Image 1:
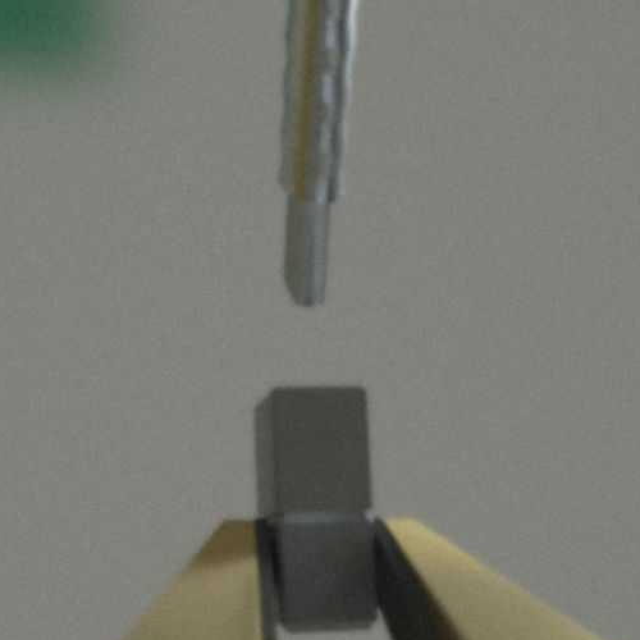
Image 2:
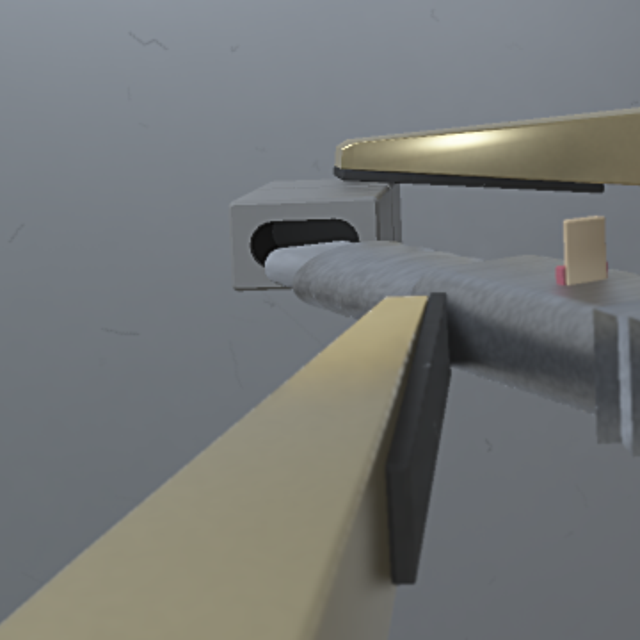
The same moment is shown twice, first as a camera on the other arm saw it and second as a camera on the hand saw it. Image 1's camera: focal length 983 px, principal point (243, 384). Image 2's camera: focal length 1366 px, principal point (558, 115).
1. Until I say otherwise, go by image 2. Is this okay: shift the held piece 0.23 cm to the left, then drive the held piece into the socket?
No. Swing the held piece's tail end 35° to the left, pivoting on its tip. Then make that move, and push it straight in.

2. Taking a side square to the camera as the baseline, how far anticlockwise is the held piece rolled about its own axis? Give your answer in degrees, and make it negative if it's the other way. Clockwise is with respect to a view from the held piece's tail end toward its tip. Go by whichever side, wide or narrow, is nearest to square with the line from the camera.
20

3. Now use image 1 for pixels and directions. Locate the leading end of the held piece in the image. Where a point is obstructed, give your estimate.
(303, 290)

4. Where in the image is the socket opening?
(306, 396)

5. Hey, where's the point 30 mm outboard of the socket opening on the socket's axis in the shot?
(295, 130)

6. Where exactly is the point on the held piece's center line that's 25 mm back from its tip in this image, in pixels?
(318, 44)

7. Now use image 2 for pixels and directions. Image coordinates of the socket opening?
(304, 244)

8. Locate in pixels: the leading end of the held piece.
(309, 261)

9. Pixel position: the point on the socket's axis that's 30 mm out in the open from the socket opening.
(245, 293)

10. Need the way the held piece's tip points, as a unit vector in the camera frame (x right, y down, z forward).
[-0.58, -0.02, 0.81]

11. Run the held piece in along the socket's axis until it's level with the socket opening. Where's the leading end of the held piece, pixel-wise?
(326, 245)

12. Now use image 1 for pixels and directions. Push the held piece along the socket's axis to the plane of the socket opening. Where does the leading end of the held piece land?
(307, 393)

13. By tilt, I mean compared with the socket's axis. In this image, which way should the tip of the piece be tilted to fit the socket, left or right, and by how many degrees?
Right, 5 degrees

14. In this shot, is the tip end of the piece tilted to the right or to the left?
It's tilted to the left.
